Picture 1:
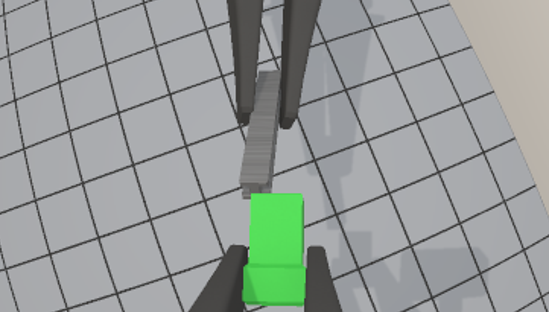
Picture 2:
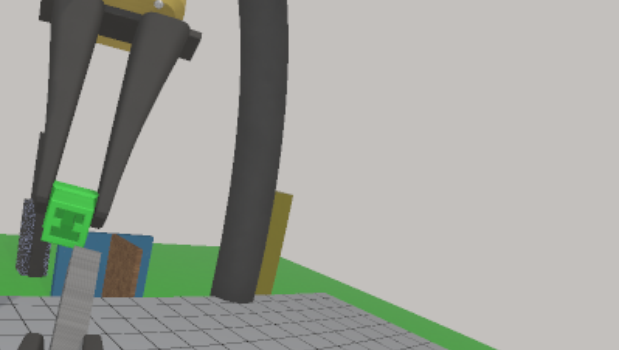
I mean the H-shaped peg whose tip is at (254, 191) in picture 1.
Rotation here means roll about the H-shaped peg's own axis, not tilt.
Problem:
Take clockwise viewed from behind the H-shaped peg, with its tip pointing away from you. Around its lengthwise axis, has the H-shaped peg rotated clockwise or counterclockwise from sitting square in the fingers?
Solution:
Clockwise
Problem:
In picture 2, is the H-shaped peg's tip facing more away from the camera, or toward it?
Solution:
Away
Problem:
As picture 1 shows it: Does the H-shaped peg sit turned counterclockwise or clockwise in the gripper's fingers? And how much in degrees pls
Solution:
Counterclockwise, 15.1°
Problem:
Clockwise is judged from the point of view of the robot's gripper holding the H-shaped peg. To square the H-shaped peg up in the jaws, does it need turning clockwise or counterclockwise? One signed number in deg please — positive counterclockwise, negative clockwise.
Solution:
15.1
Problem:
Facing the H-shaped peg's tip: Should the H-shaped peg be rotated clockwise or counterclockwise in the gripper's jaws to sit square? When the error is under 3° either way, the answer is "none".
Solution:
Clockwise
